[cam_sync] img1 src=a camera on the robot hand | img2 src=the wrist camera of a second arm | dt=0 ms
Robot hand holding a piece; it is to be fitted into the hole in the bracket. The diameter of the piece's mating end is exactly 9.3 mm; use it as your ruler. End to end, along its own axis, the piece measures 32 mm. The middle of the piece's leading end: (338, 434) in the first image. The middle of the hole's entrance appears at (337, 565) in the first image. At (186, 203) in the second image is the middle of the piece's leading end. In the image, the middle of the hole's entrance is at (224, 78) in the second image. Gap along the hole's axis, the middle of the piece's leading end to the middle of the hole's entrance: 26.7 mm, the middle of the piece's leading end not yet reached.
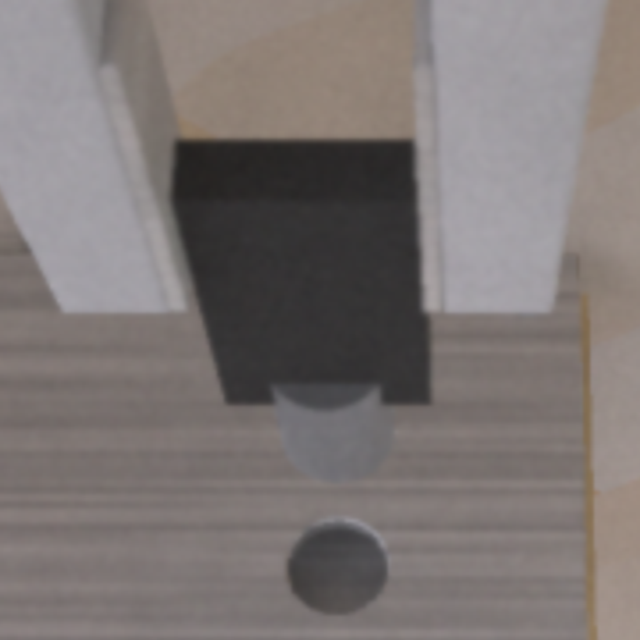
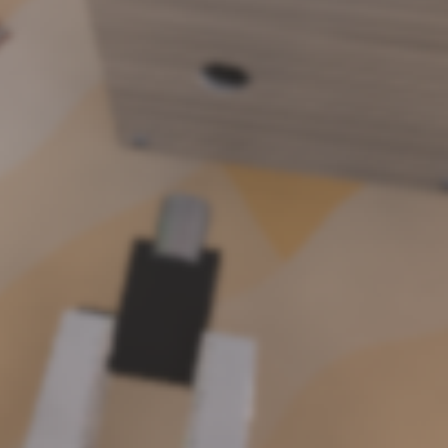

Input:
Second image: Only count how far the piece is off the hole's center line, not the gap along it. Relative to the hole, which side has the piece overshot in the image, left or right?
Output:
Left

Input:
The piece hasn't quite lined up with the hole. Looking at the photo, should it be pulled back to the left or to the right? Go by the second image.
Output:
It should be pulled back to the right.

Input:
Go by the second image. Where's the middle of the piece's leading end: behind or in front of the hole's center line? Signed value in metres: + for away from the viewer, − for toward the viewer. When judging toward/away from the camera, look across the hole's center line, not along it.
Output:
0.000

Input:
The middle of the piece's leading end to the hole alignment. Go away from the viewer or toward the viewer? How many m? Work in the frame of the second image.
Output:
0.000 m

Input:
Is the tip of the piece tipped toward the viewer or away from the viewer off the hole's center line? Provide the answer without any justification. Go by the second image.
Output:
toward

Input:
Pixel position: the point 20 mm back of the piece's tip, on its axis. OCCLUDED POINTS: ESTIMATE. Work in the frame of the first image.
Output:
(315, 287)

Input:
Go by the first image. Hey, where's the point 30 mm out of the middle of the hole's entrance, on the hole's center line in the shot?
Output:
(308, 415)

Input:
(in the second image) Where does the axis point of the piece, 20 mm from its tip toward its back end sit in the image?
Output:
(165, 309)

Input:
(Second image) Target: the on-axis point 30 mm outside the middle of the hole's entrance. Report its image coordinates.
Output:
(195, 222)

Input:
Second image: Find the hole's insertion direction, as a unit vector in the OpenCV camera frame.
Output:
[0.19, -0.89, 0.41]

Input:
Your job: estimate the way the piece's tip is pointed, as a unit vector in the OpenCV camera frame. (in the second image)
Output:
[0.18, -0.91, 0.38]

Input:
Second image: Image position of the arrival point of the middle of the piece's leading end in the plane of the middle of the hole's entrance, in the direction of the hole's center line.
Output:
(213, 76)

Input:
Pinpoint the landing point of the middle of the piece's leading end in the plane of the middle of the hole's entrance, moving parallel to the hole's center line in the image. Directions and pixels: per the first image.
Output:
(359, 565)
